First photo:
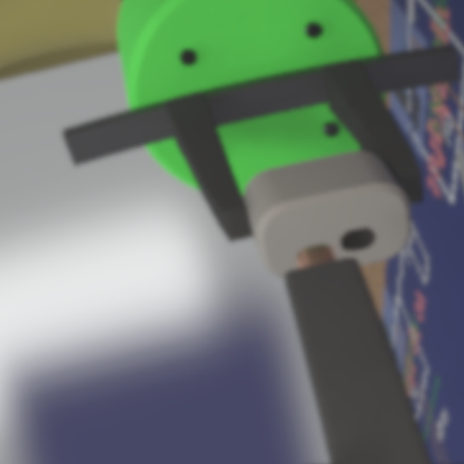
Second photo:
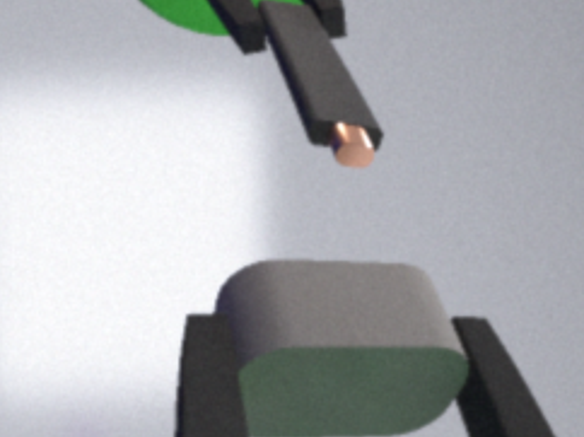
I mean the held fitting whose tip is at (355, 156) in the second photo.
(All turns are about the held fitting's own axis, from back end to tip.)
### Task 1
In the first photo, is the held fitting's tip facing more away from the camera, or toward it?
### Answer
Away
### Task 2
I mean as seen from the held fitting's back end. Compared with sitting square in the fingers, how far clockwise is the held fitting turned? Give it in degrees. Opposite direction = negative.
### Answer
-19
